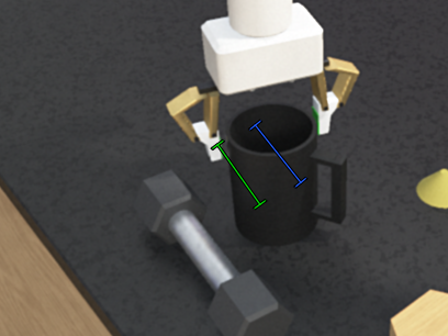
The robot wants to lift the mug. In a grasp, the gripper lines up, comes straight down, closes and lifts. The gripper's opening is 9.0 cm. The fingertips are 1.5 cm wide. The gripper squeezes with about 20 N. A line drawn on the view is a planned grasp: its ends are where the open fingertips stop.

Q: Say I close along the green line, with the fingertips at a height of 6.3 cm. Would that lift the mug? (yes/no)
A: no
